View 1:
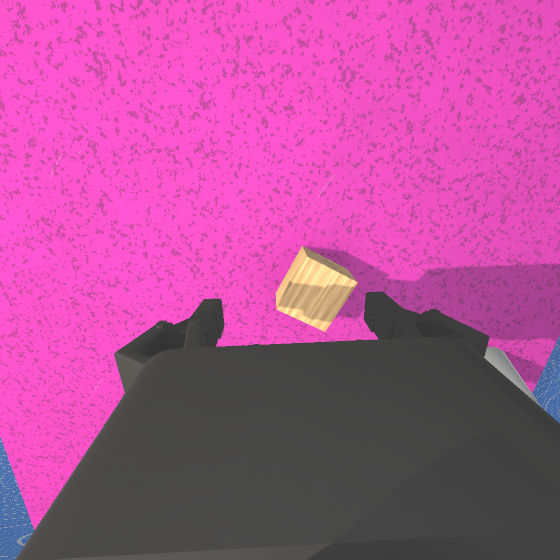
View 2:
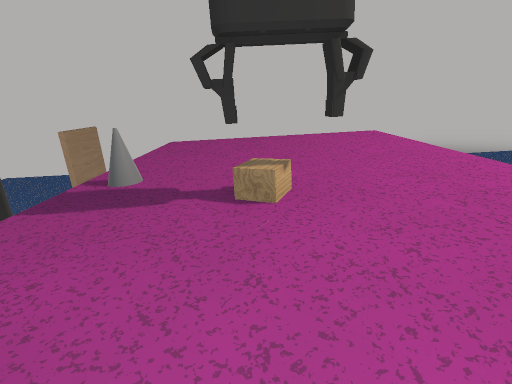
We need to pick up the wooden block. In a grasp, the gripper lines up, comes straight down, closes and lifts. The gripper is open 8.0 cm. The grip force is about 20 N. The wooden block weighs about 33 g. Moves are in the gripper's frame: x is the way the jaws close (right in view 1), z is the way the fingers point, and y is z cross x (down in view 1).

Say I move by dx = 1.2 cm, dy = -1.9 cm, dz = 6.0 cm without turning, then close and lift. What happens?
It slips out as the fingers close.

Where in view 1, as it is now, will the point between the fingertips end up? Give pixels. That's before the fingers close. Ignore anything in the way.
(303, 249)

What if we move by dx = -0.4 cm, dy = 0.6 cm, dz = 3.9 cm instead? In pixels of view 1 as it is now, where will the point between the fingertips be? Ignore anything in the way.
(284, 292)

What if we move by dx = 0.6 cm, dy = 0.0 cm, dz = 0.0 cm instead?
(304, 308)
